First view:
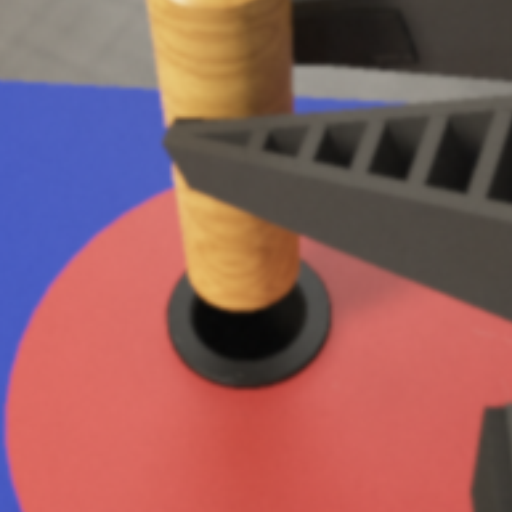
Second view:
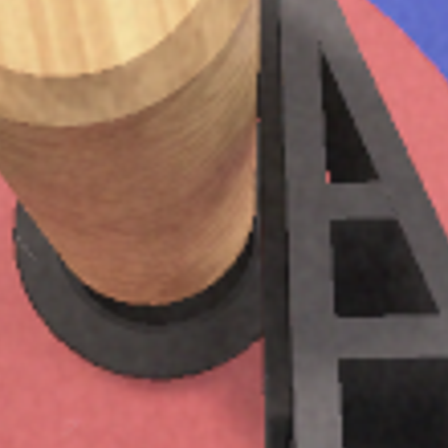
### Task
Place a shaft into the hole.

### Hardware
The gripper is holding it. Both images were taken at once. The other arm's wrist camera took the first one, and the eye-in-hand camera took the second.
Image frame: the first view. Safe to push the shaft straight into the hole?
Yes. It's lined up and straight, so push it straight in.
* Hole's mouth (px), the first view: [248, 311]
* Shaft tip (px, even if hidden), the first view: [244, 268]
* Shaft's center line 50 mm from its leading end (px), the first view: [226, 82]
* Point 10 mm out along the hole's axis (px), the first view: [245, 281]
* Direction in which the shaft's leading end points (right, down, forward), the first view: [0.04, 0.51, 0.86]
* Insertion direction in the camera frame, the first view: [0.04, 0.51, 0.86]
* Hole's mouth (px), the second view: [159, 225]
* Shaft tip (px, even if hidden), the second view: [151, 201]
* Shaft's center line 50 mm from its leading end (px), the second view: [109, 68]
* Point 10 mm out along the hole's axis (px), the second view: [154, 209]
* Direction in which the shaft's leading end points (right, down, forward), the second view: [0.00, 0.34, 0.94]
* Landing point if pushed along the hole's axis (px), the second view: [159, 226]
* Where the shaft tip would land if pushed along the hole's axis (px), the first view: [248, 311]
